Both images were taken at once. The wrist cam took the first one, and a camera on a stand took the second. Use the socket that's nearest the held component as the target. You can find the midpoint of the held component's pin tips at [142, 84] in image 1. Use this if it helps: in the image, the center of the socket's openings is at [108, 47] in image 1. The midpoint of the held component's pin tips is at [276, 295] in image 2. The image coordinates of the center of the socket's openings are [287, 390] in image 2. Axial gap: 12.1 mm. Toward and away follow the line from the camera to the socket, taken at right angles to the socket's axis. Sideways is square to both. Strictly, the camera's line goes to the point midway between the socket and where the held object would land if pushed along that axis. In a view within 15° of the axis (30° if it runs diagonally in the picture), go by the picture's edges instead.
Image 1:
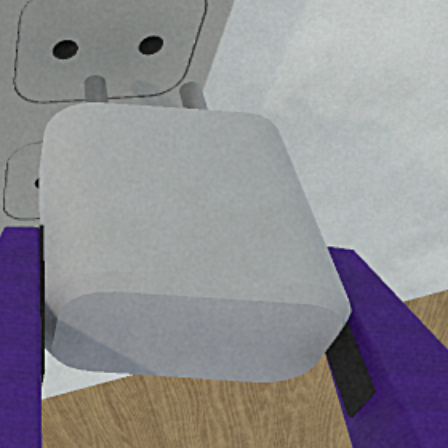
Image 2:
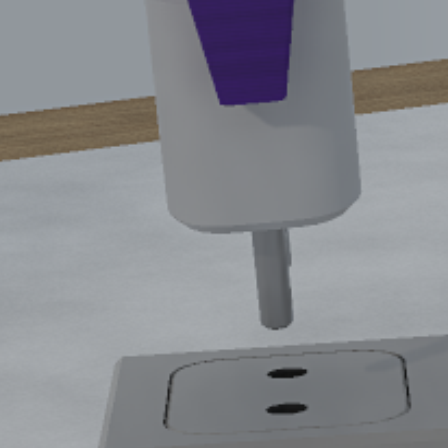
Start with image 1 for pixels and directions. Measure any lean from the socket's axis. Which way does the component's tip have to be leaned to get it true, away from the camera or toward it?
Toward
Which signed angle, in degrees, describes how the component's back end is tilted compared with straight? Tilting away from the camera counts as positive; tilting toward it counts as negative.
-6°
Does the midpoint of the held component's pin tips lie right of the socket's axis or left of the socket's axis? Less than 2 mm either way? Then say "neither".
Right
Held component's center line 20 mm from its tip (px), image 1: [157, 164]
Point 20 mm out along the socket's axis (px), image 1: [136, 117]
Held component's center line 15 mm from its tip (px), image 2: [266, 190]
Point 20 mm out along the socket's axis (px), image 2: [276, 242]
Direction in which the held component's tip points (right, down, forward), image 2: [0.10, 0.95, 0.29]
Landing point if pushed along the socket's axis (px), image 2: [283, 384]
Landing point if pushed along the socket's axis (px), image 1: [125, 44]
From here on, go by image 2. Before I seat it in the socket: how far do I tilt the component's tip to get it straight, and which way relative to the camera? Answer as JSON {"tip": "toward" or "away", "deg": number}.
{"tip": "toward", "deg": 10}
